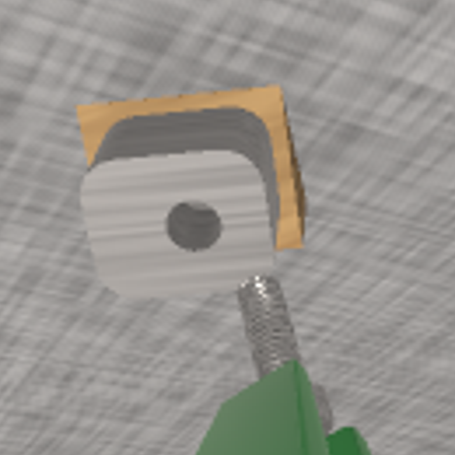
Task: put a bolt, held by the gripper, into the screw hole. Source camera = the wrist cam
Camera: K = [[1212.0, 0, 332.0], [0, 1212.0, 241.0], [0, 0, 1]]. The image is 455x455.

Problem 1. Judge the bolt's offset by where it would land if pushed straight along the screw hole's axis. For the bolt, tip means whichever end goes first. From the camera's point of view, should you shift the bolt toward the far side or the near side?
The near side
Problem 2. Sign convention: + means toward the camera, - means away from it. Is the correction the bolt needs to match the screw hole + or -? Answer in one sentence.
The correction is +.
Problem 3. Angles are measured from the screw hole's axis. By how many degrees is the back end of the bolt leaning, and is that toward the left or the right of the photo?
20°, toward the right.
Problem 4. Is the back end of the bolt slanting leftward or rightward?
It slants rightward.
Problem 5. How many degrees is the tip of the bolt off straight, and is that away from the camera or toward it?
21°, toward the camera
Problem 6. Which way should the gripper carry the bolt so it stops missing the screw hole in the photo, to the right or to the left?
It should carry it to the left.
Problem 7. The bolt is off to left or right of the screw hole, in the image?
Right
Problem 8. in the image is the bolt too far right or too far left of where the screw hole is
too far right
